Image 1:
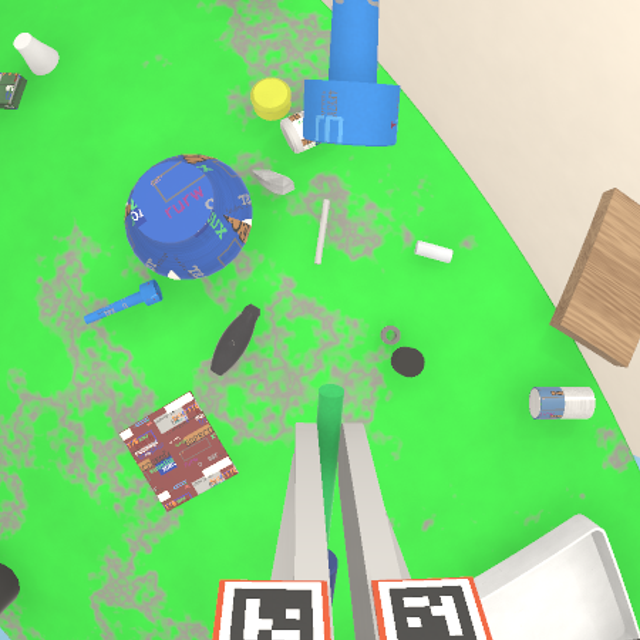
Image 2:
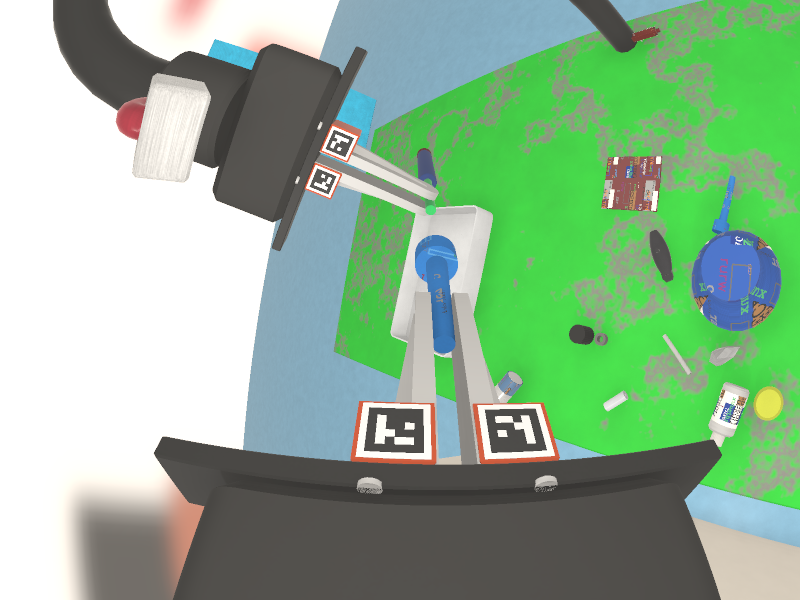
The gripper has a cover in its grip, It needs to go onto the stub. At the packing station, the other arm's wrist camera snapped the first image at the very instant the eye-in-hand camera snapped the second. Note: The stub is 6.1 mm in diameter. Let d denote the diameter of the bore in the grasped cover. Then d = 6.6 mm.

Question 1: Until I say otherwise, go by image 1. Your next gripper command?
It's lined up and straight, so slide it straight on.
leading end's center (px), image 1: [349, 140]
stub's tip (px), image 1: [331, 390]
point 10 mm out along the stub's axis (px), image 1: [334, 352]
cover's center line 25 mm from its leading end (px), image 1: [355, 14]
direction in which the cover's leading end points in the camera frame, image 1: [-0.02, 0.81, 0.58]
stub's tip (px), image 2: [430, 210]
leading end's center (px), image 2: [435, 253]
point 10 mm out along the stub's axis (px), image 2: [431, 216]
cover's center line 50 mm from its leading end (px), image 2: [441, 318]
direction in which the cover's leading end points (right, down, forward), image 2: [0.04, -0.53, 0.85]
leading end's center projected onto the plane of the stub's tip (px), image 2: [430, 210]
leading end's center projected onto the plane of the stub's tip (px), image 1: [331, 390]
